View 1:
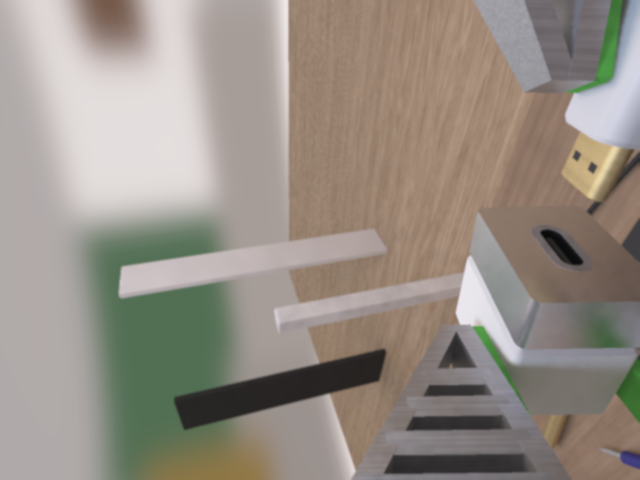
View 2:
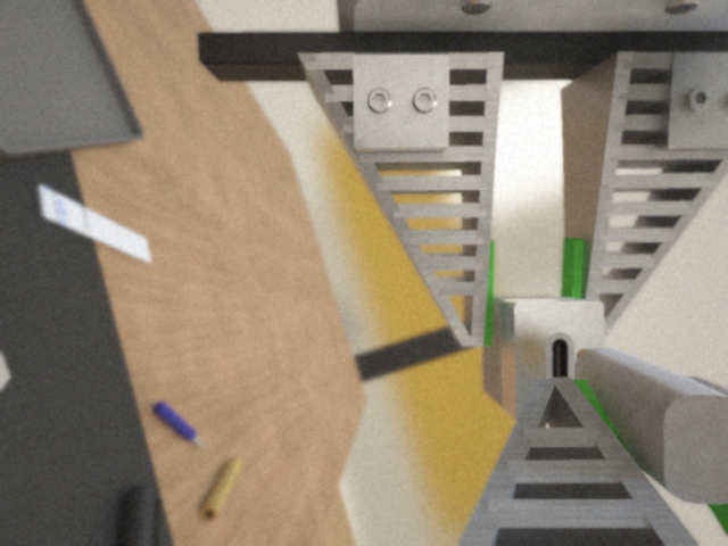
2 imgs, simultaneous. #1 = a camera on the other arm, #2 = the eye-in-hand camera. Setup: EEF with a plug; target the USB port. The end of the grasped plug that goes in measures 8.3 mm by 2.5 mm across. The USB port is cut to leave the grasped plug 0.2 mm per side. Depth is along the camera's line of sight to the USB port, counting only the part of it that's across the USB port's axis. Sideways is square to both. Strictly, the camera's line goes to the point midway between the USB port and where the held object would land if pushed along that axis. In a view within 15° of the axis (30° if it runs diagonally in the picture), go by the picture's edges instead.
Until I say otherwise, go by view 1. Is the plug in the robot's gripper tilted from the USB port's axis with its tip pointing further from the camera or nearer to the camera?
nearer
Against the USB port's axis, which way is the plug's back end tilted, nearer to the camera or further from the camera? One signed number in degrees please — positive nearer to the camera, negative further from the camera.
-5
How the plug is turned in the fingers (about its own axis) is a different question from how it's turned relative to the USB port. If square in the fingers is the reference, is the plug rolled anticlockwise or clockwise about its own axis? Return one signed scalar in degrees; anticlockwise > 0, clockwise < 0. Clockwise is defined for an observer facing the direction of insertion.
0
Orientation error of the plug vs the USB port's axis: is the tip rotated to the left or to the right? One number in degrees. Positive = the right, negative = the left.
-6
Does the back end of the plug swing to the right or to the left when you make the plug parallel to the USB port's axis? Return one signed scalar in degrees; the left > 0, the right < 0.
6
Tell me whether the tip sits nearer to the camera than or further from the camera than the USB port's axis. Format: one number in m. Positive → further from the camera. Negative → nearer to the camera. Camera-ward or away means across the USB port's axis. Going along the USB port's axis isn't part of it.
0.000
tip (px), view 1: [582, 187]
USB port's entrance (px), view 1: [560, 246]
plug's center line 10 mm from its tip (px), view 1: [621, 107]
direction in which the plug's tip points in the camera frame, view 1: [-0.10, 0.83, 0.56]
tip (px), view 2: [584, 373]
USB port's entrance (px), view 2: [560, 362]
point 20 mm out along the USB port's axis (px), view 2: [621, 389]
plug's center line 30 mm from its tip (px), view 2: [690, 439]
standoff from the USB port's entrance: 0.009 m
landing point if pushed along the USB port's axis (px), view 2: [560, 362]
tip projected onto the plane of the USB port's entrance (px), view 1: [560, 246]
